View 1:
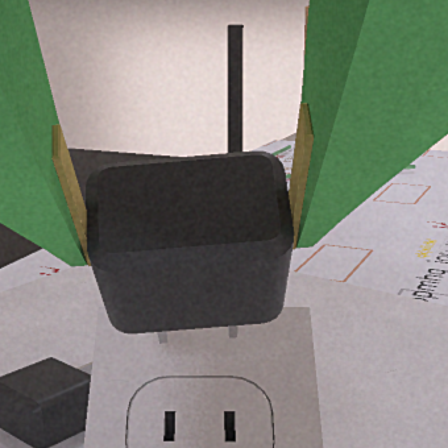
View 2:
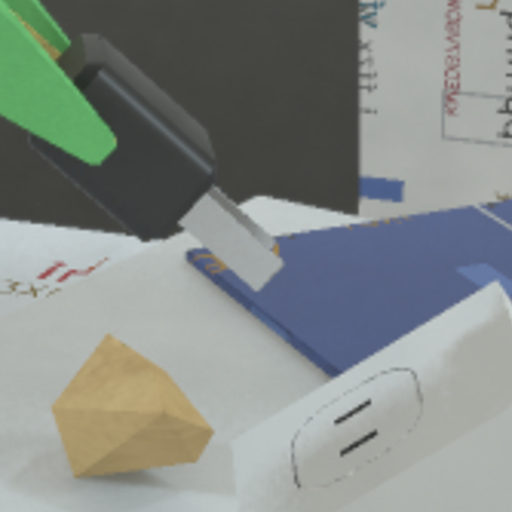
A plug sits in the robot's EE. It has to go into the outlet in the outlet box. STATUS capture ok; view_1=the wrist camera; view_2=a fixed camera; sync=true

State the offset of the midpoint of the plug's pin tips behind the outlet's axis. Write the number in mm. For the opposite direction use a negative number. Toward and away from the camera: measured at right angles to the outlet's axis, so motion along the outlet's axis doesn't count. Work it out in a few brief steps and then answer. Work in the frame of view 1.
View 1: tip at (197, 325), outlet at (199, 426)
View 2: tip at (267, 266), outlet at (355, 427)
Let g be the gap along the axis, d the offset away from view 1's camera, and s the offset to the right in view 1
s ≈ 0.2 mm
In view 1 it looks 18.2 mm out along the axis: 0.48 g + 0.88 d = 18.2
In view 2 it looks 29.6 mm out along the axis: 0.92 g - 0.05 d - 0.38 s = 29.6
Solving: g = 32.4 mm, d = 3.0 mm
Final answer: 3.0

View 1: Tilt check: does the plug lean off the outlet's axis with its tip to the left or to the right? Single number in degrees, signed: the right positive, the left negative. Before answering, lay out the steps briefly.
Tip at (197, 325)
30 mm back along its center line: (191, 252)
If it were straight, that would be at (193, 214)
The difference has a component of 3.5 px to the left
At about 6.47 px/mm, that's 3.5 / 6.47 = 0.5 mm
Its back end leans asin(0.5 / 30) = 1° that way, so its tip points to the right
Final answer: 1

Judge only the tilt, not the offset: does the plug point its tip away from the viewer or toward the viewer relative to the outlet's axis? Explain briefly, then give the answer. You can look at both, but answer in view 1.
If it were straight, the plug would be seen about 35° from end-on
It's seen about 22° from end-on
Its back end leans 35 - 22 = 13° toward the viewer, so its tip points away from the viewer
Final answer: Away

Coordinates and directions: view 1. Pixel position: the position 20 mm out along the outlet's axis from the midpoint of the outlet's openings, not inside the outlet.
(197, 375)

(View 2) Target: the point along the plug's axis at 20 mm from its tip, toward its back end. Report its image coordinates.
(175, 185)

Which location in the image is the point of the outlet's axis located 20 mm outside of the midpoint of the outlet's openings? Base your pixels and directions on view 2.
(291, 334)

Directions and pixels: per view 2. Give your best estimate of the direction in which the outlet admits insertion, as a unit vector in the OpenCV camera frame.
[0.52, 0.75, 0.41]

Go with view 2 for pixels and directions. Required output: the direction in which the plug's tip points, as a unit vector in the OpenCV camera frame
[0.71, 0.61, 0.35]

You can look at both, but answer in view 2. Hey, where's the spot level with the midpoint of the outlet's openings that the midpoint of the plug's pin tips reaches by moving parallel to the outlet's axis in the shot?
(371, 418)

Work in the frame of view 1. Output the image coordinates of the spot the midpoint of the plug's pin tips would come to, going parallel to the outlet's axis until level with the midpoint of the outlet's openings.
(200, 413)

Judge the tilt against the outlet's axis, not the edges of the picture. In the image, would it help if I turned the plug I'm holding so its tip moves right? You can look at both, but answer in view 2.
No

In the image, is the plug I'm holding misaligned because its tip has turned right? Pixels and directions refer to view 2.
Yes
